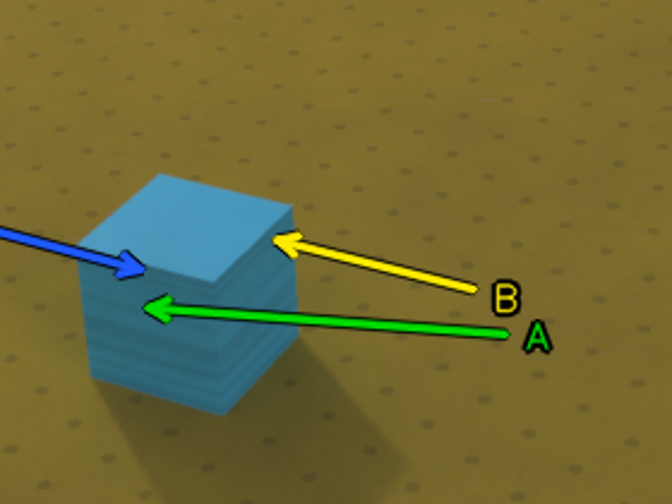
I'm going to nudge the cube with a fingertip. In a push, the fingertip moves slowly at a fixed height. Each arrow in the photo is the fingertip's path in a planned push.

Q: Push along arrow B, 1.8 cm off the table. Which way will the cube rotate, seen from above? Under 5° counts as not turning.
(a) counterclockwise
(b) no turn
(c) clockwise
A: a
